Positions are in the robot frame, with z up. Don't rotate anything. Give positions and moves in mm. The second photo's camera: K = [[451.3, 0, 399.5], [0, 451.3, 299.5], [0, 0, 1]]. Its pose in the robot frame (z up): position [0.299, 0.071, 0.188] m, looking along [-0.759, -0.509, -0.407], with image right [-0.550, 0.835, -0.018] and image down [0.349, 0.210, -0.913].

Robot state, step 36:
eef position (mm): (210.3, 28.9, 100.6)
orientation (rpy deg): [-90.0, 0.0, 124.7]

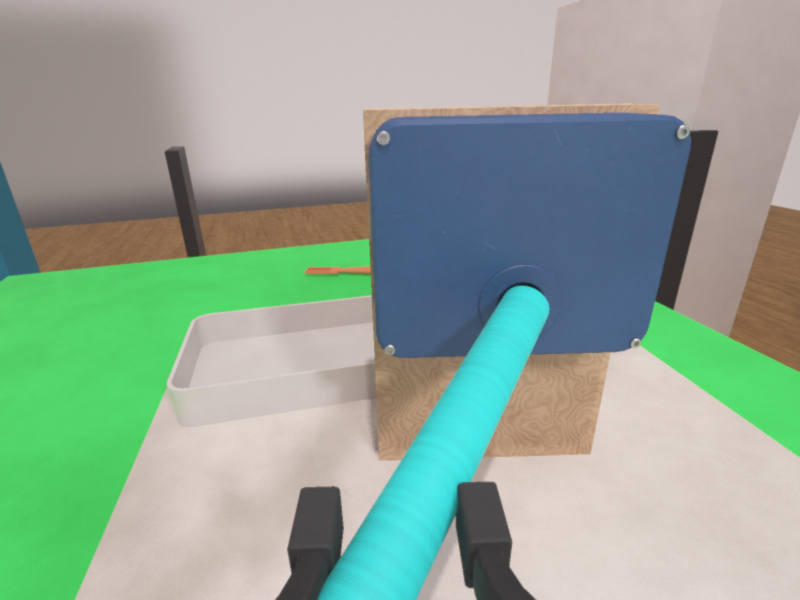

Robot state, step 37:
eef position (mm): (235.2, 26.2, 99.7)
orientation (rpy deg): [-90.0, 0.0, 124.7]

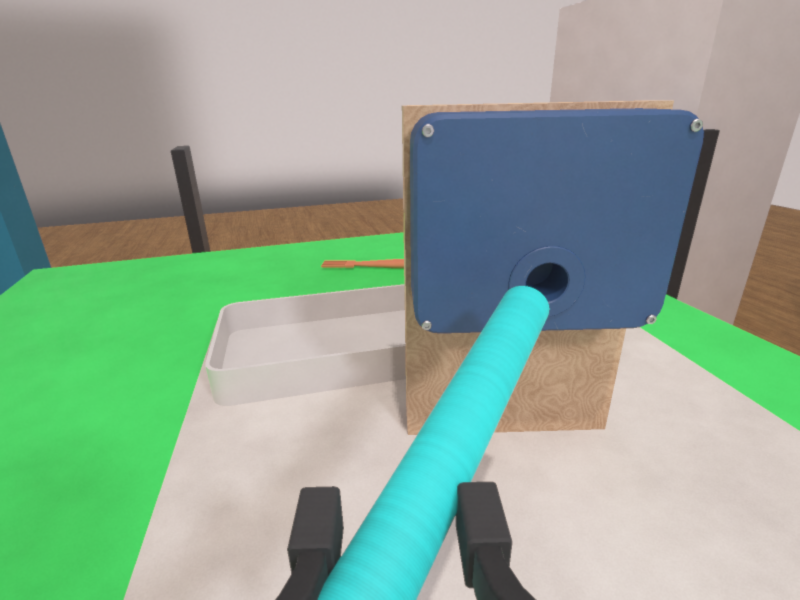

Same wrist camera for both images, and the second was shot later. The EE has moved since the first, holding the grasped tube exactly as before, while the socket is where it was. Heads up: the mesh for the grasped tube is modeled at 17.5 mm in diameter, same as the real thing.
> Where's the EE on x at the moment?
235.2 mm
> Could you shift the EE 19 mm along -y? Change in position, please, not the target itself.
(0.0, -19.0, 0.0)
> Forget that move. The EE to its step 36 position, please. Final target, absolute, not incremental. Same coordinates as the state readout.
(210.3, 28.9, 100.6)
